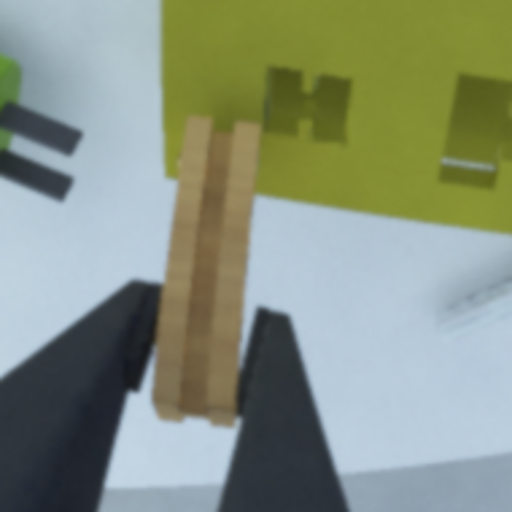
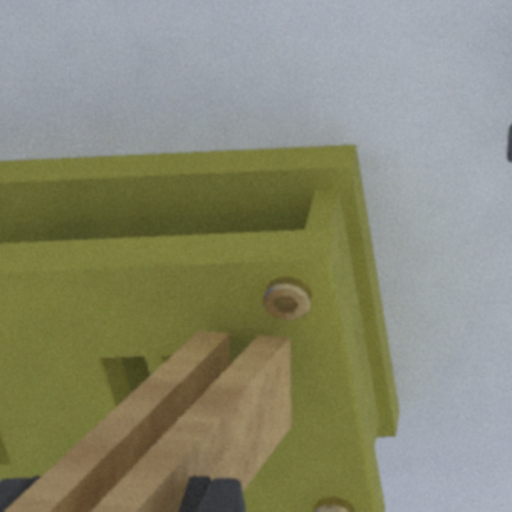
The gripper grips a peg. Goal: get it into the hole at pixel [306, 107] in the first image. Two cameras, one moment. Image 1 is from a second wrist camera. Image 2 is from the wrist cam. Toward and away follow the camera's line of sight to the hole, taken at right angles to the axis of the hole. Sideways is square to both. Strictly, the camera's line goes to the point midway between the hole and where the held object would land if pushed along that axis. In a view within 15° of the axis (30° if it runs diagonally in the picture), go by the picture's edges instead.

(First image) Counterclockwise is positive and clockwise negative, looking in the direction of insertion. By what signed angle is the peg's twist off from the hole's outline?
-3°
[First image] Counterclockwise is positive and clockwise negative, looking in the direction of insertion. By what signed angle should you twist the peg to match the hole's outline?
+3°
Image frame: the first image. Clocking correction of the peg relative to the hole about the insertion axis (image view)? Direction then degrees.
CCW 3 deg
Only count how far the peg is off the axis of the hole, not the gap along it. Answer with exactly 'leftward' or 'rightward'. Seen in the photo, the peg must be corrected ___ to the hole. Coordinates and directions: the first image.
rightward
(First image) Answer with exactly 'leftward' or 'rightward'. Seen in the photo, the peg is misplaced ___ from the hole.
leftward
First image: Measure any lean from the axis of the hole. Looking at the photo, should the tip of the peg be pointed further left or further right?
It should be pointed further right.
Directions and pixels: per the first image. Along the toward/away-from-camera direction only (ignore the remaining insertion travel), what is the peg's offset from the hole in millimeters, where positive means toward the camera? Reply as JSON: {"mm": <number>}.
{"mm": -8.3}
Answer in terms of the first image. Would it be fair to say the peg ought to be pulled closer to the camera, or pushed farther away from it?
pulled
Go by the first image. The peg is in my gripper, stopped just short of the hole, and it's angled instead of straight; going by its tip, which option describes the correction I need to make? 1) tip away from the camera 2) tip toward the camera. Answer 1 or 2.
1
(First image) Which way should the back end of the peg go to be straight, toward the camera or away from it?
Toward the camera, by 19°.
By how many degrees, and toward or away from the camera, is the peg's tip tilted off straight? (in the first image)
19 degrees, toward the camera.
